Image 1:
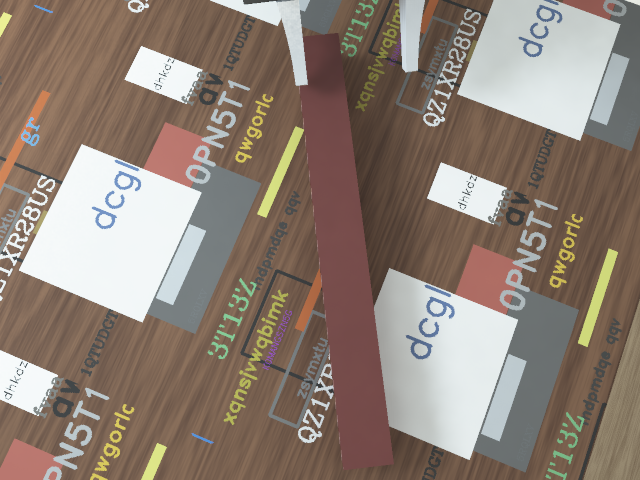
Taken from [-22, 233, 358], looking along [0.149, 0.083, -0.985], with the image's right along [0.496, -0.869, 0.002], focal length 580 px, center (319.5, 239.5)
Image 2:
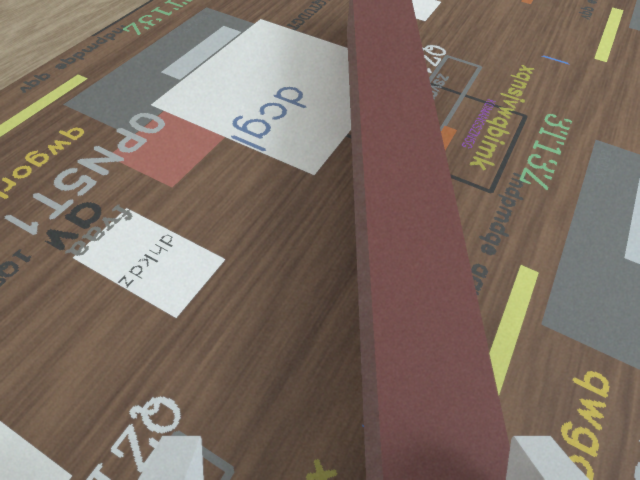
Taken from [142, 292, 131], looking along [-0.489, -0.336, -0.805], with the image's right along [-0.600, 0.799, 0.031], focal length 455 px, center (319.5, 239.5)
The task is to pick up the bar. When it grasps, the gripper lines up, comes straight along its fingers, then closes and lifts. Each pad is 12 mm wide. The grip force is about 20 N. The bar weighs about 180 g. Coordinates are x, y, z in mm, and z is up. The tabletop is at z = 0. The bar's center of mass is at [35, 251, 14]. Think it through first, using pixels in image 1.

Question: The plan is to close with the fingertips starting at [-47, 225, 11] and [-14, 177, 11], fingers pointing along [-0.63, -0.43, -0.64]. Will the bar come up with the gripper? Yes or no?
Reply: Open fingertips: [309, 384] and [408, 376]
Their height above the table: 11 mm
Way in: clear.
The fingers overlap it by 34 mm from their tips.
Width at the pads: 28 mm
Once gripped, the pads press on it head-on.
Weight: about 180 g
Center of mass: [339, 241]
The pads can hold that.
Answer: Yes
